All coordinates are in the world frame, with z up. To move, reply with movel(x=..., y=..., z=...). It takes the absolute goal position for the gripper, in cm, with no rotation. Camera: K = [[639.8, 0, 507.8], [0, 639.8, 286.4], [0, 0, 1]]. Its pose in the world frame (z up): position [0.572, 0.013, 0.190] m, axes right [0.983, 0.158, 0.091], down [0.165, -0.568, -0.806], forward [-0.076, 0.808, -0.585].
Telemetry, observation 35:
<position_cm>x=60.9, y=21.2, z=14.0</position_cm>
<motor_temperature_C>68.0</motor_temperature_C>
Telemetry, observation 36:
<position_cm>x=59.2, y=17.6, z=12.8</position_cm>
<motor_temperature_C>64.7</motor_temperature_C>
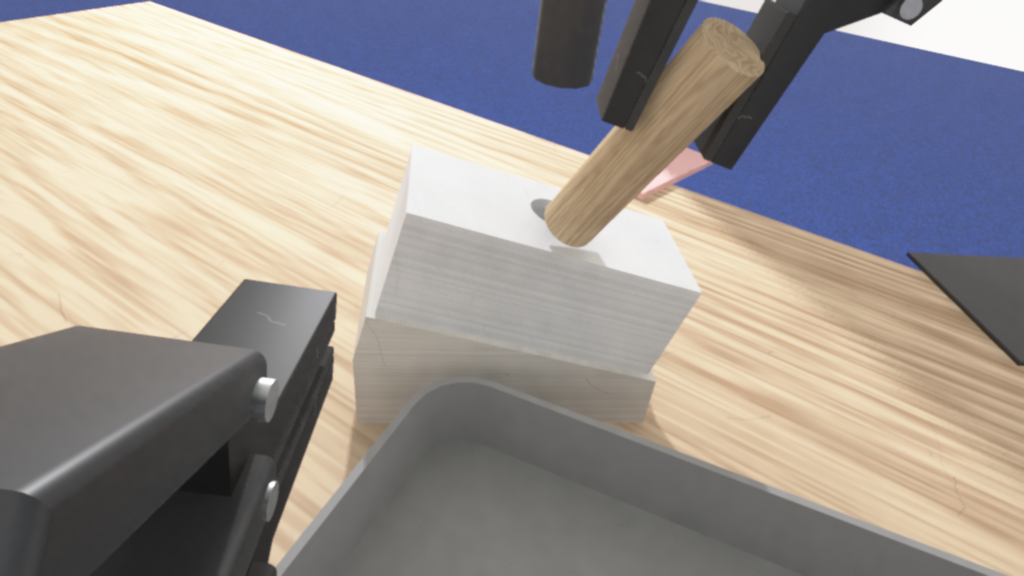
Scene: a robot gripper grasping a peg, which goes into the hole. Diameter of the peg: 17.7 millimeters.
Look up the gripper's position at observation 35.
x=60.9, y=21.2, z=14.0

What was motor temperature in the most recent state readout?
64.7 C

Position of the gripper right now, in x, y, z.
x=59.2, y=17.6, z=12.8

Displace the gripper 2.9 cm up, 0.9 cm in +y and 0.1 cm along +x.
movel(x=59.3, y=18.5, z=15.7)
